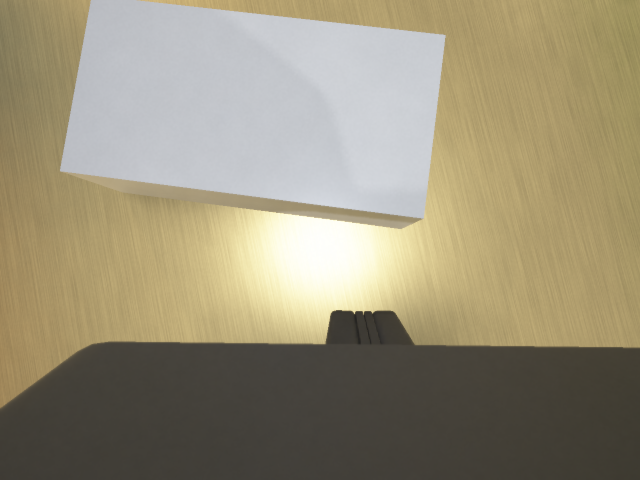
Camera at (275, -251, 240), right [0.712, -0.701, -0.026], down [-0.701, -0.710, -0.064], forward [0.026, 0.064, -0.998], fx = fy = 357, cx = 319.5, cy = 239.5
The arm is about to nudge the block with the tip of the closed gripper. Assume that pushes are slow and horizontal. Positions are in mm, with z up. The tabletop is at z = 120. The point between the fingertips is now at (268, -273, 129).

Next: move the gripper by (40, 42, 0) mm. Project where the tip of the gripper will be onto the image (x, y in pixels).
(359, 144)

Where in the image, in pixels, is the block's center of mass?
(262, 124)

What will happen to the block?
It slides, and turns counterclockwise by about 25° (seen from above).

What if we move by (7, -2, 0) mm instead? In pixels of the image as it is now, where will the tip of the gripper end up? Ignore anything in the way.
(383, 319)

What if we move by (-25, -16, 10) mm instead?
(343, 443)
